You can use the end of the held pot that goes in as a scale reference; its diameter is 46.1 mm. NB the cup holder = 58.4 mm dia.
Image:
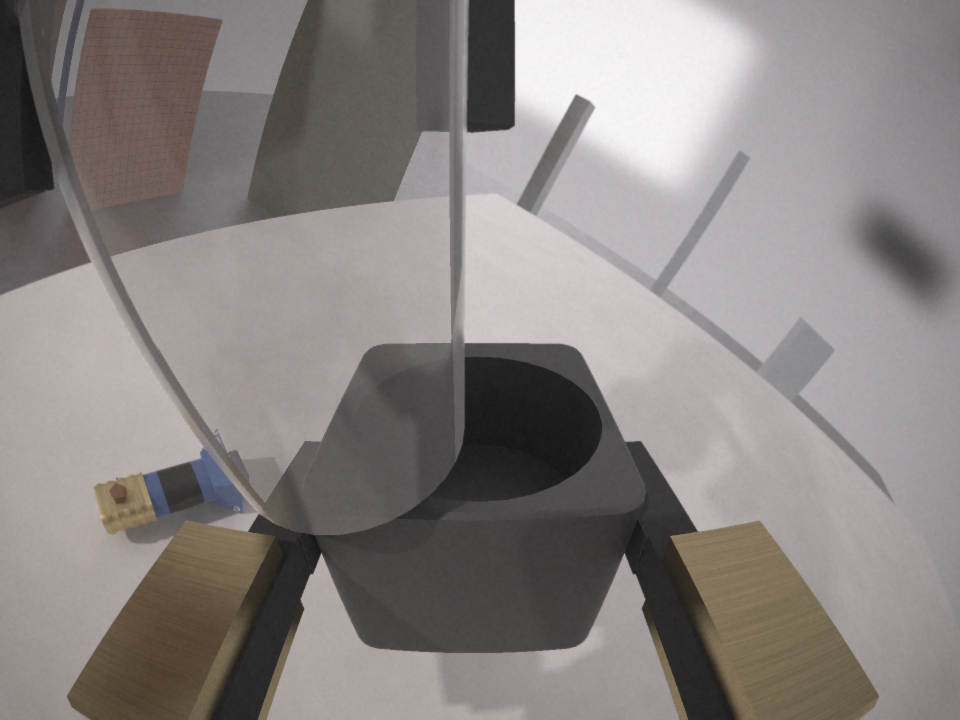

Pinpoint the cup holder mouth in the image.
(478, 411)
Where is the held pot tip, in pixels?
(344, 432)
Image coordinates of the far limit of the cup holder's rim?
(461, 357)
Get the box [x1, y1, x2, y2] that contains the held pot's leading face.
[236, 360, 463, 534]
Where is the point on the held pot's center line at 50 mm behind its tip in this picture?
(269, 164)
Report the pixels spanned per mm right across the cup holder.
4.2
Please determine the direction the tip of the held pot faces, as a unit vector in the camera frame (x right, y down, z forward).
[0.06, 0.81, 0.59]
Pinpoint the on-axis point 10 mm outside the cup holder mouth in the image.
(478, 374)
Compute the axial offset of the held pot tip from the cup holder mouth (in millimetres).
8 mm
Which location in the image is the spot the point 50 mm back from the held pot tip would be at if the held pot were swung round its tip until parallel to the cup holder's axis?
(309, 155)
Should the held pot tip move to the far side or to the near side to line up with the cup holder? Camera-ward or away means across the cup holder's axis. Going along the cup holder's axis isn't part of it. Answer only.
far side
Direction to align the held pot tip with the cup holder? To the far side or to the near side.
far side
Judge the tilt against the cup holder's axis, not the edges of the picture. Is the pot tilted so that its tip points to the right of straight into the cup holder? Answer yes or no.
yes
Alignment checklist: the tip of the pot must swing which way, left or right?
left
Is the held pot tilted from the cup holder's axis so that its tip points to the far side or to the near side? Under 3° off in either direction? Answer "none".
far side
